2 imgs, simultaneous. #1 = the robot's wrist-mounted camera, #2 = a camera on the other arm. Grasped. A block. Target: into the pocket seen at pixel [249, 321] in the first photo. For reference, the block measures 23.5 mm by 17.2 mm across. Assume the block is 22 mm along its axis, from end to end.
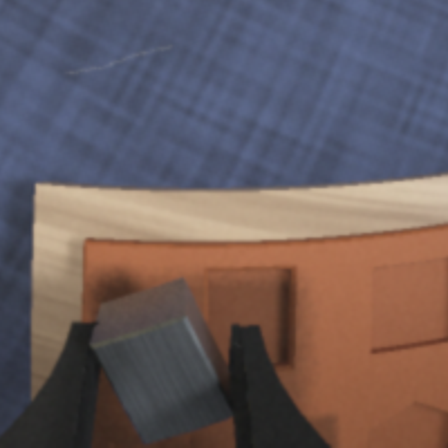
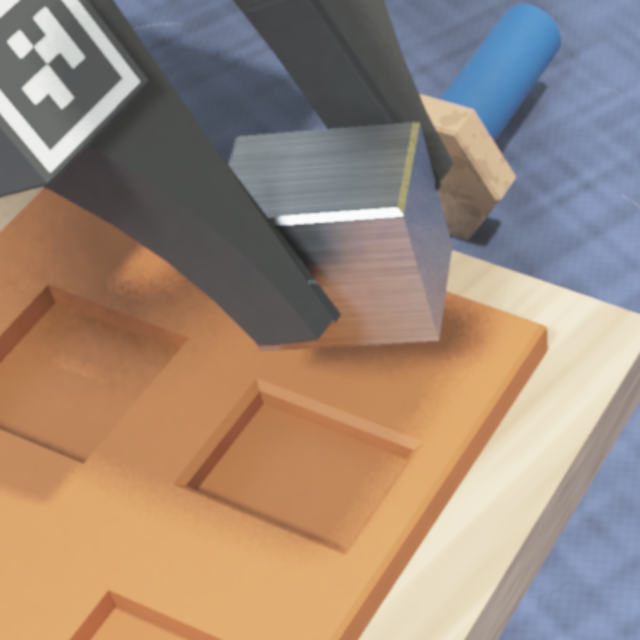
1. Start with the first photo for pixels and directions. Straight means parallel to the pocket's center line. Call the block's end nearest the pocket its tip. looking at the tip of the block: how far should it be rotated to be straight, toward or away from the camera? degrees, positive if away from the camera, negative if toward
+7°
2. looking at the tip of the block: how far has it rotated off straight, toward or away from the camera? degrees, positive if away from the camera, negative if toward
-7°
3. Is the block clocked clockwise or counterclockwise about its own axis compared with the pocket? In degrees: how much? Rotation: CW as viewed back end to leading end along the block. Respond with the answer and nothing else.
Counterclockwise, 23°
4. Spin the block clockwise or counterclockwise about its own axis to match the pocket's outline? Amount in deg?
Clockwise, 23°
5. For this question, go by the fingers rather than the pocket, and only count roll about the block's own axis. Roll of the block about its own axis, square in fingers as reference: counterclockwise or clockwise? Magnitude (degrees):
Counterclockwise, 23°
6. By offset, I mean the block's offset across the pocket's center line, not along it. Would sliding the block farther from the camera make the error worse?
No
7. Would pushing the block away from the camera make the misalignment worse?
No
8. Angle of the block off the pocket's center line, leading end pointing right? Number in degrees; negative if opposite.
1
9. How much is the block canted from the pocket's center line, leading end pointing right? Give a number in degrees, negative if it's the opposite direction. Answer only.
1
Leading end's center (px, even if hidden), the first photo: [165, 336]
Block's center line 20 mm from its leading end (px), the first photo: [164, 380]
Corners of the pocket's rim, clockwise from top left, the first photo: [208, 272], [291, 269], [290, 366], [207, 370]
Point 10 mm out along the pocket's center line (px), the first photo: [255, 333]
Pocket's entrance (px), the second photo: [299, 462]
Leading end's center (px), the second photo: [358, 302]
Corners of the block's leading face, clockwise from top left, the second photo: [286, 266], [448, 255], [435, 340], [266, 351]
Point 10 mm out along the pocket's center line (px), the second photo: [286, 414]
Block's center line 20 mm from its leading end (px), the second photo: [319, 182]
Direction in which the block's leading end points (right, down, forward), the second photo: [0.13, 0.64, 0.75]
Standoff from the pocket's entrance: 13.5 mm
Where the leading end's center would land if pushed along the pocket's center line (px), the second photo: [371, 370]
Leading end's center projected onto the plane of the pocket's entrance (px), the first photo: [165, 320]
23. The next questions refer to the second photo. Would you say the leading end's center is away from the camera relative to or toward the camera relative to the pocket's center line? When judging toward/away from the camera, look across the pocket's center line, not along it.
Away
